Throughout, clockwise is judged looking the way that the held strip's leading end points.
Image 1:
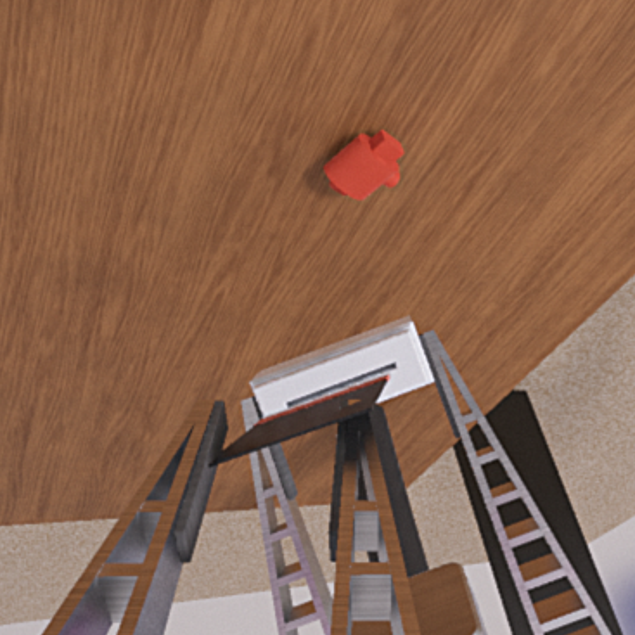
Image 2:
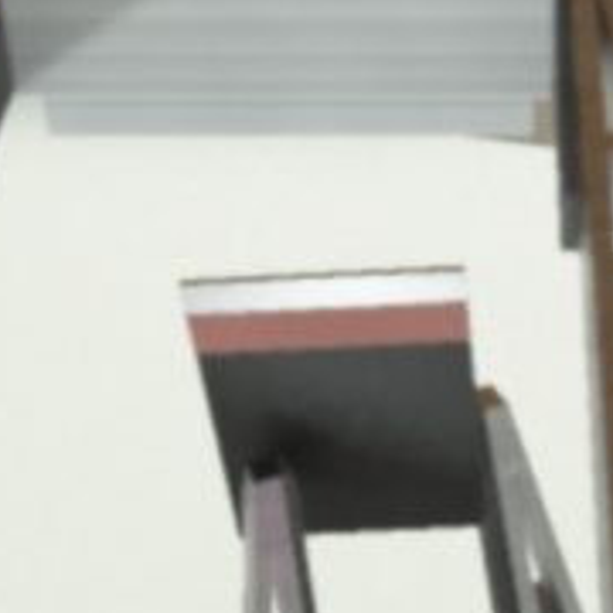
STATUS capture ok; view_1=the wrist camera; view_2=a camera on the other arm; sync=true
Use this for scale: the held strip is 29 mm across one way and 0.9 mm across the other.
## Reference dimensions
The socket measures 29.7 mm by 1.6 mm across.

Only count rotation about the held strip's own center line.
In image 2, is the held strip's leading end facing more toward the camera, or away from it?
Toward

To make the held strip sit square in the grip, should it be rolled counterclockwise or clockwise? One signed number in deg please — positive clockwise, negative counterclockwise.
20

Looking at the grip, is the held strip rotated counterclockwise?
Yes
